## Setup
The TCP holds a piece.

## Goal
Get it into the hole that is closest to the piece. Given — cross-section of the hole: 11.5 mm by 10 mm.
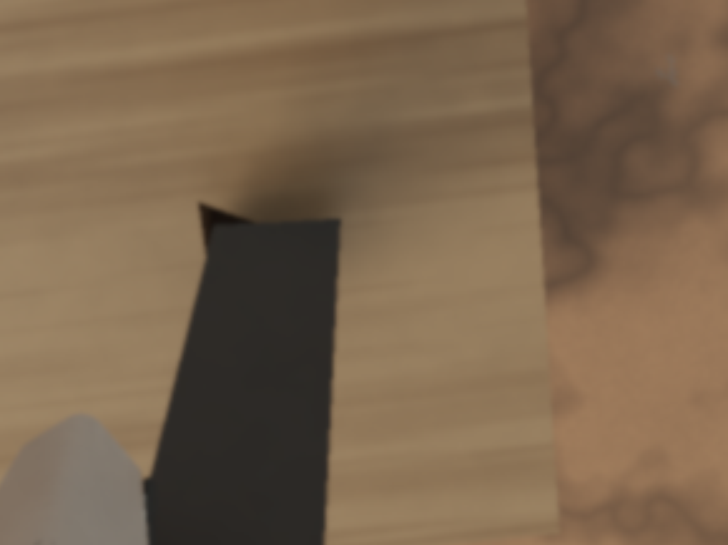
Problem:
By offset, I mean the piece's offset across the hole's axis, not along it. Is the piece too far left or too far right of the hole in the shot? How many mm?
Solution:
Right, 3.2 mm
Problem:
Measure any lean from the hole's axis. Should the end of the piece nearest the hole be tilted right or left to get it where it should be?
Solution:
left
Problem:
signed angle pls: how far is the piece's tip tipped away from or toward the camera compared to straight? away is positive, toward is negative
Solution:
+8°
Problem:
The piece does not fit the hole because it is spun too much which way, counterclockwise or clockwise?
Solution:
counterclockwise
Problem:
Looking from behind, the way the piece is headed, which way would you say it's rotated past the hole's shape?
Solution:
Counterclockwise.
